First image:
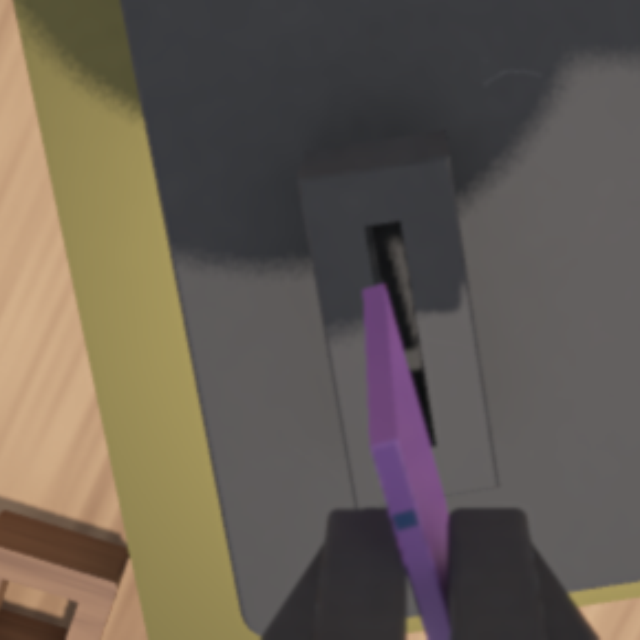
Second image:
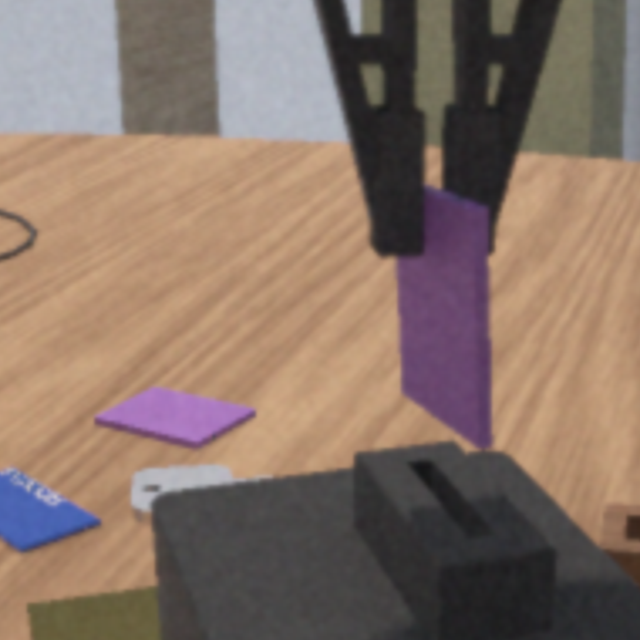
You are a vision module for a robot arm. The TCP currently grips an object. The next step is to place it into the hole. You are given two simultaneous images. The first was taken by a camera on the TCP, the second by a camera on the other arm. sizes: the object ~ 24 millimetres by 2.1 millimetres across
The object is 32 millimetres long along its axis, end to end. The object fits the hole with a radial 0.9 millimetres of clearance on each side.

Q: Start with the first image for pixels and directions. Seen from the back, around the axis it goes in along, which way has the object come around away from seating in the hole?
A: Counterclockwise
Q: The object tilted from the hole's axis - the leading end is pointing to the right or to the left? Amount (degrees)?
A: Left, 2 degrees
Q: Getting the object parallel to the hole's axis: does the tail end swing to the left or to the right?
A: Left
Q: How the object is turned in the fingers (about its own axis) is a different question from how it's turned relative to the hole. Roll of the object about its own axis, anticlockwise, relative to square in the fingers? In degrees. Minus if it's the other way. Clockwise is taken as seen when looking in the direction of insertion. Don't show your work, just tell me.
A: 15
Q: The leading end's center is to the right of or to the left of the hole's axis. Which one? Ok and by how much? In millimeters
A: Right, 0.4 mm
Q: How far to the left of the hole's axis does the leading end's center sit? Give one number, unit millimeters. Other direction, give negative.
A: -0.4
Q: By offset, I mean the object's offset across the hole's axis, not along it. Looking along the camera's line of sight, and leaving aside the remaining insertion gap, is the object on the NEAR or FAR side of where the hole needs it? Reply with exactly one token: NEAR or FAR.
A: FAR
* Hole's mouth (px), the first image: [401, 338]
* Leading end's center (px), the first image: [405, 396]
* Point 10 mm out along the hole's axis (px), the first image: [401, 375]
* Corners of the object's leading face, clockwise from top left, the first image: [363, 288], [384, 283], [445, 500], [425, 505]
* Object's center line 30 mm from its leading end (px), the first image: [424, 572]
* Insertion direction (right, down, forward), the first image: [-0.03, -0.17, 0.98]
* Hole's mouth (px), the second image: [448, 496]
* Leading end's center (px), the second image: [445, 420]
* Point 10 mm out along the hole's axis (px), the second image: [450, 429]
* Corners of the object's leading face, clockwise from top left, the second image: [401, 394], [414, 392], [492, 447], [478, 450]
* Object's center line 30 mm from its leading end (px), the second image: [437, 206]
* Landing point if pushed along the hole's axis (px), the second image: [443, 490]
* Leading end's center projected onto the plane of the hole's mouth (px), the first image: [404, 354]
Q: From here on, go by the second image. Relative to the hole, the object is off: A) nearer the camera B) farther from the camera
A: B
